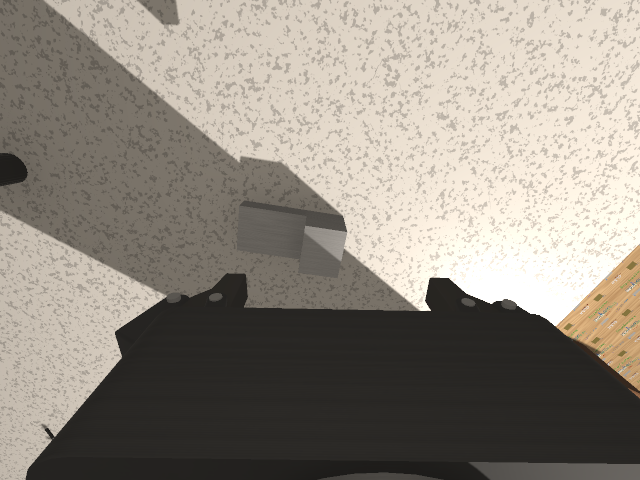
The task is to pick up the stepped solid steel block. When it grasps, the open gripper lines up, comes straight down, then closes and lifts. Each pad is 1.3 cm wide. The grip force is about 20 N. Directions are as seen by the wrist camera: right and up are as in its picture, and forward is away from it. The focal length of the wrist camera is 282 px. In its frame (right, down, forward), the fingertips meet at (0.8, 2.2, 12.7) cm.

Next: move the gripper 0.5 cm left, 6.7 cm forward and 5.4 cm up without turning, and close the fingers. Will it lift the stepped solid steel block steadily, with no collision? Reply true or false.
false

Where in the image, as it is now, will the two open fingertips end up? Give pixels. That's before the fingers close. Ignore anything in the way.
(265, 191) and (383, 194)
